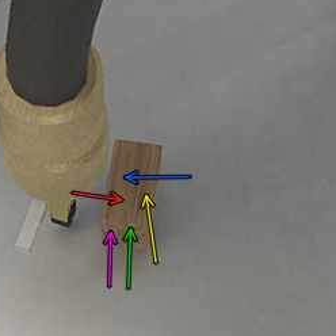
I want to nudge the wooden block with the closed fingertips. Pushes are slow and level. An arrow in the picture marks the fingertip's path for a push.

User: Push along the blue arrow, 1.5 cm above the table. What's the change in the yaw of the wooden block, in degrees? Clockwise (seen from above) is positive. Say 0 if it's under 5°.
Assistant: -41
